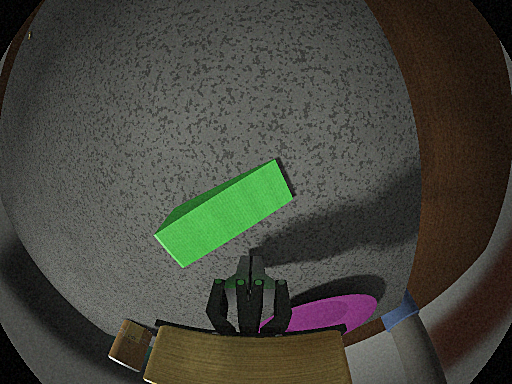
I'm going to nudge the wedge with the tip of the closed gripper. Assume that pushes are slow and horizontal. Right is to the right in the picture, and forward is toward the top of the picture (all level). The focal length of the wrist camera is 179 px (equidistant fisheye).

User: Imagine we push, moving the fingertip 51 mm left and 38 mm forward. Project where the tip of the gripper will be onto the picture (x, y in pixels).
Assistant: [183, 226]

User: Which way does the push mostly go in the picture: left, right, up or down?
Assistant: left

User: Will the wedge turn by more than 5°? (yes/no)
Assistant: yes

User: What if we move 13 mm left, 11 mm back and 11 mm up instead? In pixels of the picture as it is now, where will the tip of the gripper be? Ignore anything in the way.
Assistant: [235, 283]

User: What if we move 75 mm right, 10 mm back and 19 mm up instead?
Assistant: [340, 284]
